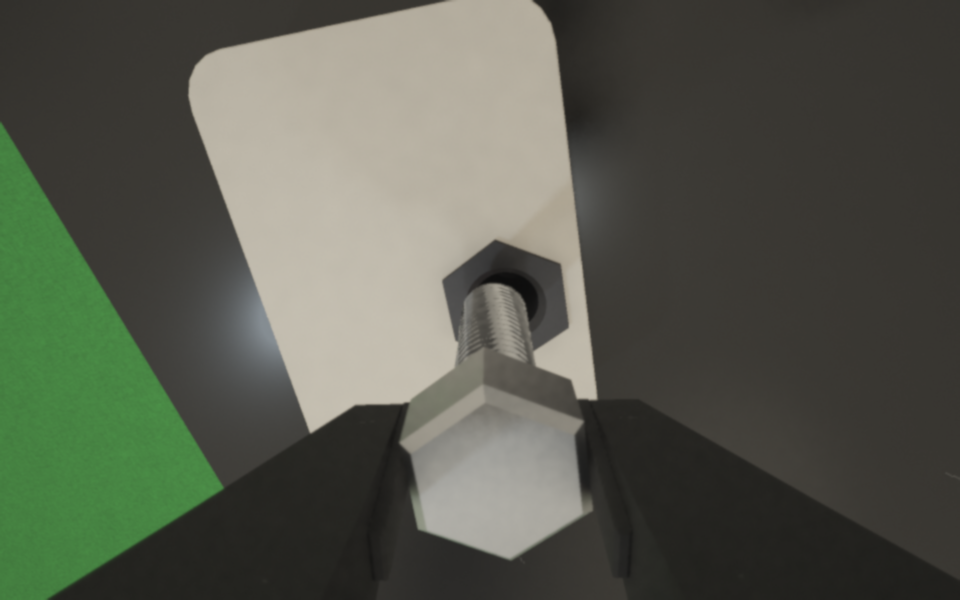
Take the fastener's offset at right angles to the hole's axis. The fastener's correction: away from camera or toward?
Away from the camera.
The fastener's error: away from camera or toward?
Toward the camera.
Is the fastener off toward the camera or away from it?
toward
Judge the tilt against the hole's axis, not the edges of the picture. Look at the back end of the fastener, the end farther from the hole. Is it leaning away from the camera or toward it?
Toward it
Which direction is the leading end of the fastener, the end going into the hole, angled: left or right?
left
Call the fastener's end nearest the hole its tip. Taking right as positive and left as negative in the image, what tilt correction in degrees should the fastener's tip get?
3.6°
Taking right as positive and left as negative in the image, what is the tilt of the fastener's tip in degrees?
-3.6°
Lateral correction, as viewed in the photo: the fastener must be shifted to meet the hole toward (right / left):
Right
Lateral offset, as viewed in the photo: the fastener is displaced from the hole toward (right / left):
Left
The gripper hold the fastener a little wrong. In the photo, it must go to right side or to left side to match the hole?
Right side
